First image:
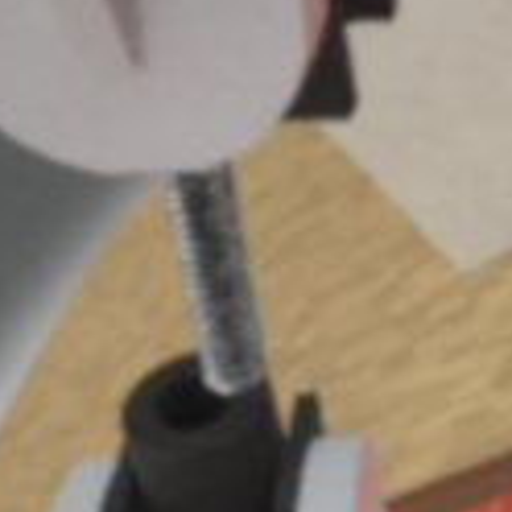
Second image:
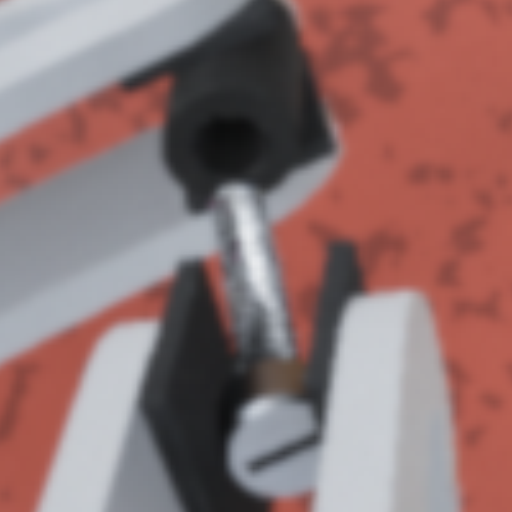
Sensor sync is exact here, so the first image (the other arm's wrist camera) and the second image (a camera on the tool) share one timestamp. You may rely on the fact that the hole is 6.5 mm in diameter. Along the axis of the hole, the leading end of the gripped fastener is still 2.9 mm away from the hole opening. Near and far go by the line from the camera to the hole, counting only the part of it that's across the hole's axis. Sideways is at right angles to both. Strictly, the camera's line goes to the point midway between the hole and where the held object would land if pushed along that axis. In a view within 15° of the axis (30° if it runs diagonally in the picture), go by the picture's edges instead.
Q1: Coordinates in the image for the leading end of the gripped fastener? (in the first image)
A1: [237, 374]
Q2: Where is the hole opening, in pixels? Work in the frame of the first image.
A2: [193, 398]
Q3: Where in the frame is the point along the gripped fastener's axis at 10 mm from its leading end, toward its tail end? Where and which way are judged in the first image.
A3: [214, 261]
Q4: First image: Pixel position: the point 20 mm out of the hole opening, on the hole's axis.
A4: [128, 189]
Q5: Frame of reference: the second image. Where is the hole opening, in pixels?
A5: [229, 147]
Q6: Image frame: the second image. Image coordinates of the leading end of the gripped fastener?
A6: [238, 206]
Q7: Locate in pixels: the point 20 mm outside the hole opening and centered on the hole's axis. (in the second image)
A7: [220, 277]
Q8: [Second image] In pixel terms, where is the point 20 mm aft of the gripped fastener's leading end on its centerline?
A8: [264, 336]
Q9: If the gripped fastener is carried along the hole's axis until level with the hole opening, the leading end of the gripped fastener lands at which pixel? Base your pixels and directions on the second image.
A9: [239, 189]
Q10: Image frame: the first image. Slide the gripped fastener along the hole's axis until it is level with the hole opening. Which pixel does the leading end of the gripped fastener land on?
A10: [245, 402]
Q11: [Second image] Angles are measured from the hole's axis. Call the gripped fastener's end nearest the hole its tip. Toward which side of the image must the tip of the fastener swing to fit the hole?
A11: Right
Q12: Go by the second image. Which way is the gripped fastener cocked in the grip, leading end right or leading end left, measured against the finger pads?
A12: left
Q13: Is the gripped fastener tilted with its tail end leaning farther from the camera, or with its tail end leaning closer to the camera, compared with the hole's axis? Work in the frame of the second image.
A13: closer
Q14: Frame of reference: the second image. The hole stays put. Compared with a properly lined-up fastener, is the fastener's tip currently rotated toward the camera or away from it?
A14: The tip is rotated 3° away from the camera.
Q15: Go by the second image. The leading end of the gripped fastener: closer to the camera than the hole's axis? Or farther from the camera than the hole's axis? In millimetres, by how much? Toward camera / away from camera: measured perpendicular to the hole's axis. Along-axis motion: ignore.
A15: 4.3 mm farther
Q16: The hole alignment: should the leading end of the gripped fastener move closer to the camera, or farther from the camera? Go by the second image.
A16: closer
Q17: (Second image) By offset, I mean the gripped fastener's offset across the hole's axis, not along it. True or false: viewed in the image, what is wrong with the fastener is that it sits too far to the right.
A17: True
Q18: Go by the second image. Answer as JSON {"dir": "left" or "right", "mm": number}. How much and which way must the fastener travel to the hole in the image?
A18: {"dir": "left", "mm": 1.2}
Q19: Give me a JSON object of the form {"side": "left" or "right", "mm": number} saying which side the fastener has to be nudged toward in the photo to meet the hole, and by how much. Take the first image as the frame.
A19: {"side": "left", "mm": 3.8}
